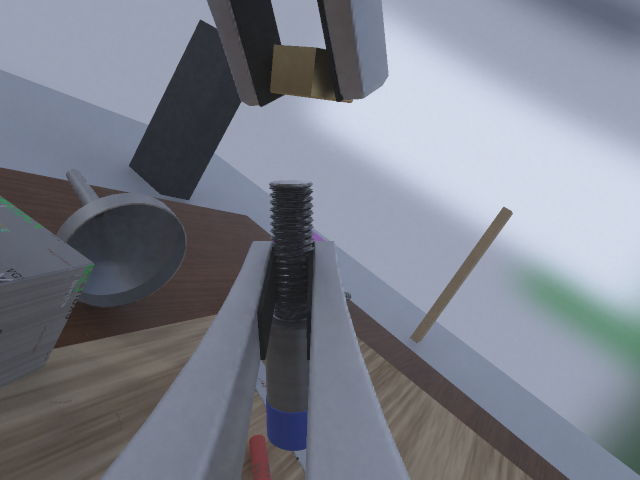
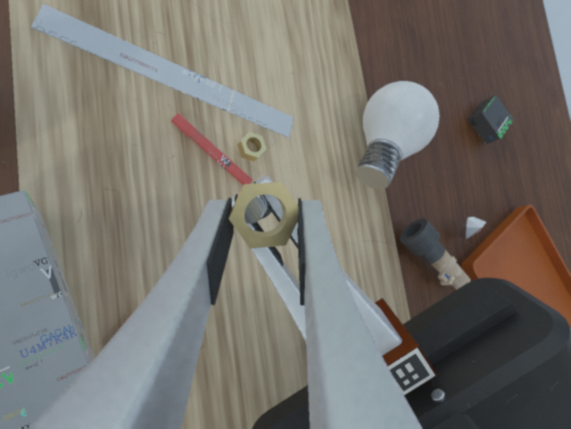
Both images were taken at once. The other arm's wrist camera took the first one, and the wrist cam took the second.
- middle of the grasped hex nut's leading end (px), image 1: x=311, y=98
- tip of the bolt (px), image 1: x=291, y=182
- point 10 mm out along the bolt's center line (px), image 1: x=290, y=134
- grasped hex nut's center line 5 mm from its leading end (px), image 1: x=314, y=71
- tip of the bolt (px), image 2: x=249, y=208
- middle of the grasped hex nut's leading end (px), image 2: x=262, y=212
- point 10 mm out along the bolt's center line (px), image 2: x=245, y=211
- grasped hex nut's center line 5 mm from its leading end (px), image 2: x=264, y=214
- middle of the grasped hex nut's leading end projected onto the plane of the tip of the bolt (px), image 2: x=266, y=207
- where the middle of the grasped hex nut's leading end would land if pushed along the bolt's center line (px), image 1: x=312, y=183
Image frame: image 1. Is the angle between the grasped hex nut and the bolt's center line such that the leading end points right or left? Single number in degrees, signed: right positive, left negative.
-7
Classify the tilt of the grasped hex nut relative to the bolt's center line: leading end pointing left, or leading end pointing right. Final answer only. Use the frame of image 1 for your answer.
left
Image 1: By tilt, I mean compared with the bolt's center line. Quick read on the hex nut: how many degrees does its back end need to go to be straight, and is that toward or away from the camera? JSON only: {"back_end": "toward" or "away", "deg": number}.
{"back_end": "away", "deg": 5}
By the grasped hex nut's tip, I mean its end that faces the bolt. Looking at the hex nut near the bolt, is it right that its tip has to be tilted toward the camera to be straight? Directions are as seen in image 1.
Yes
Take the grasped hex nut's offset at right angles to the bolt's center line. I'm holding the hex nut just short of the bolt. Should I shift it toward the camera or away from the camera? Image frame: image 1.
I should shift it away from the camera.
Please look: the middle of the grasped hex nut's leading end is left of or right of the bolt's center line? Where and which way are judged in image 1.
right
